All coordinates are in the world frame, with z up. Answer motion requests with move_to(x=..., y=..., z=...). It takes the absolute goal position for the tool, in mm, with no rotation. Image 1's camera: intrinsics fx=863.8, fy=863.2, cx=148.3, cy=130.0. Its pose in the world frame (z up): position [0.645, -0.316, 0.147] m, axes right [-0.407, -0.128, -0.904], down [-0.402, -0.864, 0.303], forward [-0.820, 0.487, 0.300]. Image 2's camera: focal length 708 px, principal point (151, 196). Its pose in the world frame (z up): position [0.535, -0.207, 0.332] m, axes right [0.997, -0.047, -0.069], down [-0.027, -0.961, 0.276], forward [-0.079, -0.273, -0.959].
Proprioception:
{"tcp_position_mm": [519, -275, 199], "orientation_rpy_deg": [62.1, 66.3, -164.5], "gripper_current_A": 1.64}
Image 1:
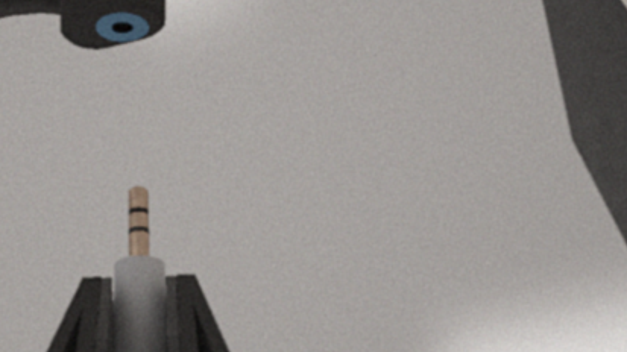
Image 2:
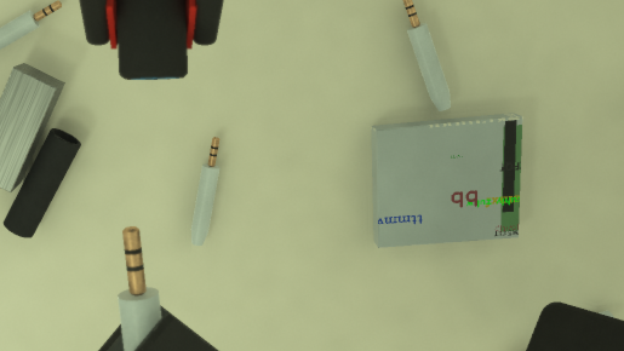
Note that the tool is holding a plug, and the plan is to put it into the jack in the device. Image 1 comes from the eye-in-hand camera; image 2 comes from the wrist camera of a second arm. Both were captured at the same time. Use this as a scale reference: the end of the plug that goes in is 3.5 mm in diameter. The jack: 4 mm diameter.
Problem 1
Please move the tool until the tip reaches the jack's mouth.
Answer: move_to(x=525, y=-246, z=195)
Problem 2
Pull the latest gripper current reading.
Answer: 1.64 A
